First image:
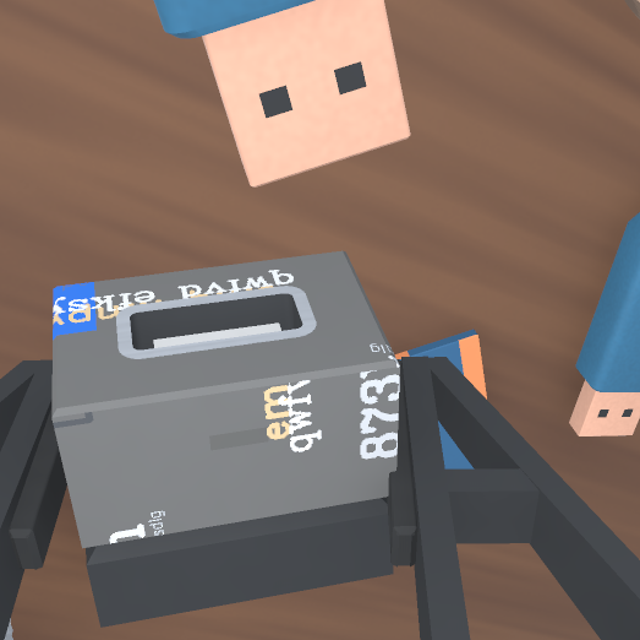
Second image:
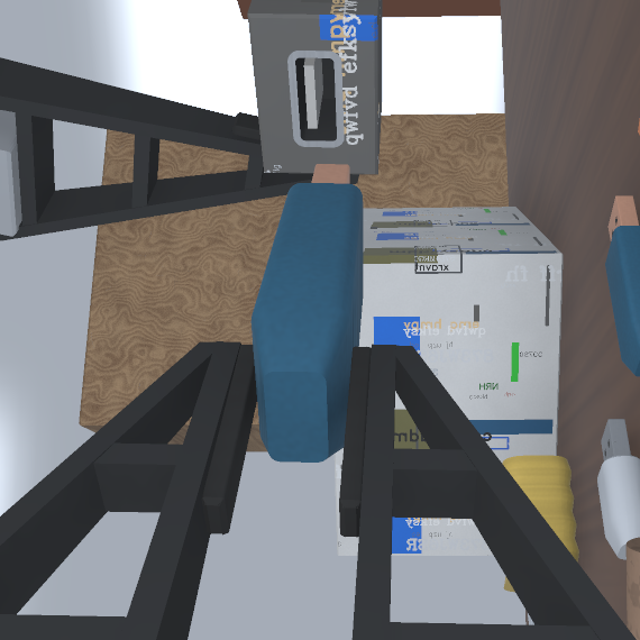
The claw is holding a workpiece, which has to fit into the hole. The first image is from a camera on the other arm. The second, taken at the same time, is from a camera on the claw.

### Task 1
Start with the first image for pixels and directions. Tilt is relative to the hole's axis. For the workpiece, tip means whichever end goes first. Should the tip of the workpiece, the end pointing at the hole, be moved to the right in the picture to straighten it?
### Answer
No

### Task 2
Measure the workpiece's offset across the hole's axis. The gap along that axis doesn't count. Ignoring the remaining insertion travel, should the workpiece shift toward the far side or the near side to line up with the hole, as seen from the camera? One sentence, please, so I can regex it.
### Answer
It should shift toward the near side.

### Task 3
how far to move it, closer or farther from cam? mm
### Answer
closer, 4.0 mm

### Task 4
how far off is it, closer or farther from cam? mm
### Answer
farther, 4.0 mm

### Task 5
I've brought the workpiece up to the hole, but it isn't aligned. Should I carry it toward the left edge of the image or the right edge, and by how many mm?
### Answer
The left edge, 8.9 mm

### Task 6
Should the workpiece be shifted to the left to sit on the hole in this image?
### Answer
Yes
